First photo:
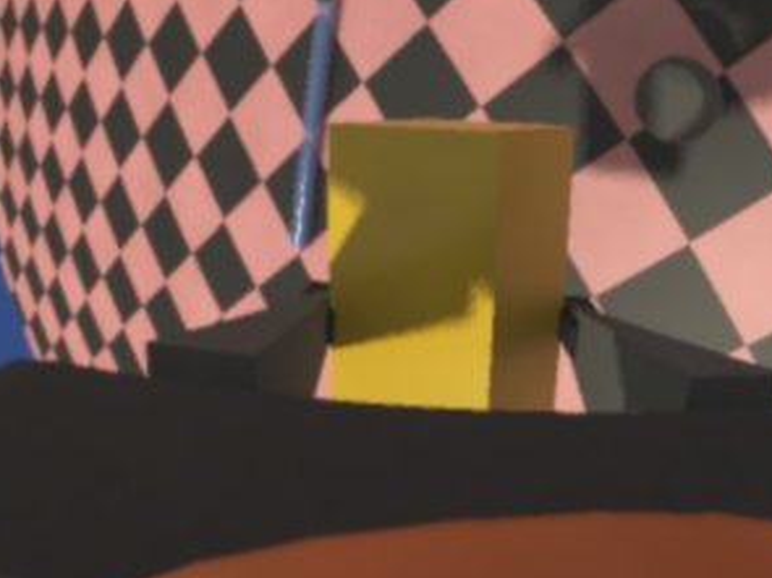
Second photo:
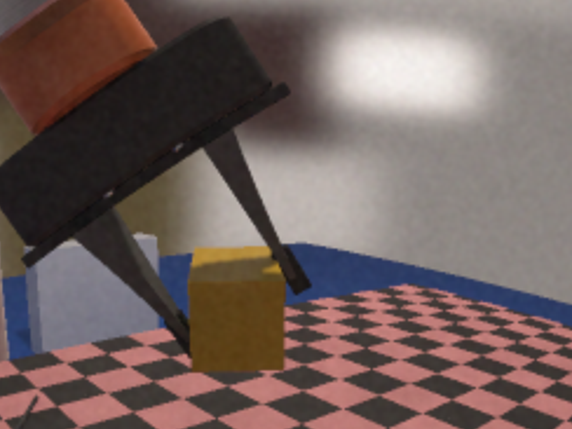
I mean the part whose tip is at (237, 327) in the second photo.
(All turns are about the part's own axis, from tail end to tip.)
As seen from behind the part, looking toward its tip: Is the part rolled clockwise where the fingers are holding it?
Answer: No

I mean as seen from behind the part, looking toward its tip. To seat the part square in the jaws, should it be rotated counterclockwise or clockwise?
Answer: Clockwise
